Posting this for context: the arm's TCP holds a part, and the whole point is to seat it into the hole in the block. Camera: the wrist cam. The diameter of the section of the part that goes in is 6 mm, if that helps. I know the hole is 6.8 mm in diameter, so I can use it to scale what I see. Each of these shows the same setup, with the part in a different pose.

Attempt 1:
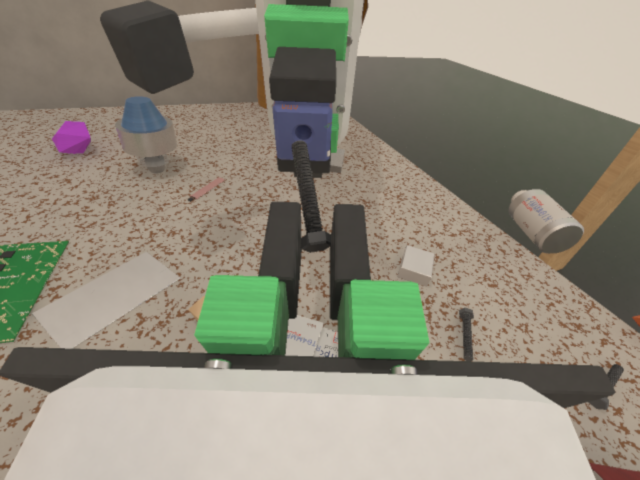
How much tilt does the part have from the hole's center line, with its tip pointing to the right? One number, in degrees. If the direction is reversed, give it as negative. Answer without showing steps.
-13.5
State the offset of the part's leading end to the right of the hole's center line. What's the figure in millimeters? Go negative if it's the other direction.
-1.2
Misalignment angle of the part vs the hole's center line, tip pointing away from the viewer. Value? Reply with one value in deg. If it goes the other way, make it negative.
-17.3
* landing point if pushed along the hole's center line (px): (300, 126)
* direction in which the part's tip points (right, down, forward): [-0.17, -0.93, 0.32]

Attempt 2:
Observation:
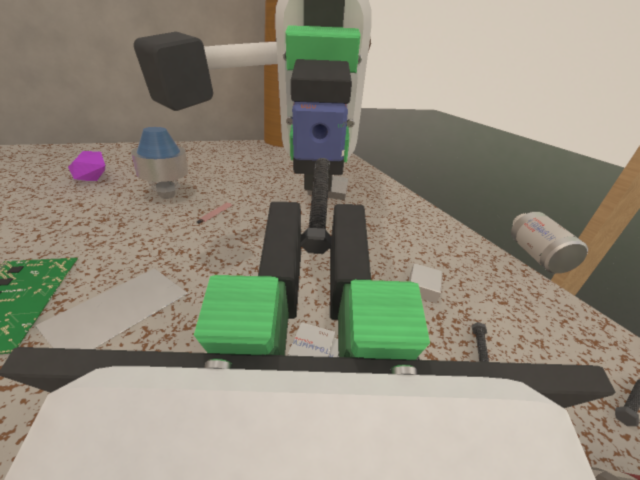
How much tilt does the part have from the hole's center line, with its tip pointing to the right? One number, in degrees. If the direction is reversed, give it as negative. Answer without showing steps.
2.3
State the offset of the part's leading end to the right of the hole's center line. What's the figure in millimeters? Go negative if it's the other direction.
1.5
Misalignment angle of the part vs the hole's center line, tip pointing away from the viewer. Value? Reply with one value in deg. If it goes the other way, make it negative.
-9.9
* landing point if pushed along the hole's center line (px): (323, 141)
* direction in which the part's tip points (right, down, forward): [0.06, -0.81, 0.58]

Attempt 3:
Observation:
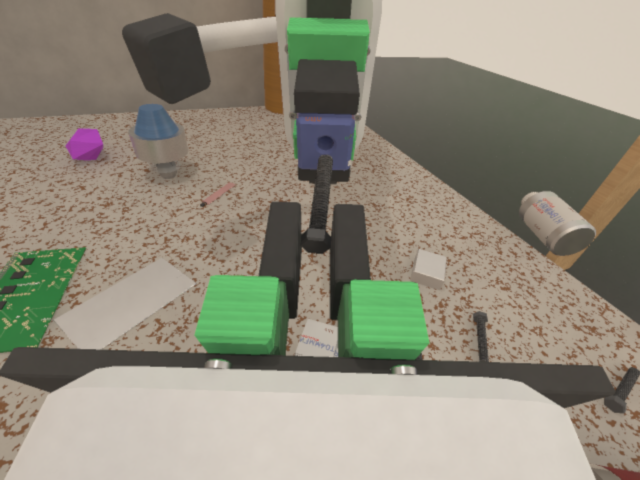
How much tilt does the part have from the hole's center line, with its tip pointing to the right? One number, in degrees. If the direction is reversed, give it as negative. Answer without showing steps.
4.1
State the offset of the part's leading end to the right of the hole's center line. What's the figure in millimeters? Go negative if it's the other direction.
0.2
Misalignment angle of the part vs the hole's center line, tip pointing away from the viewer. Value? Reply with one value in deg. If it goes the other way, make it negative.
-5.2
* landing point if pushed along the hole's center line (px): (325, 145)
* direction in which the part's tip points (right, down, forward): [0.09, -0.84, 0.54]
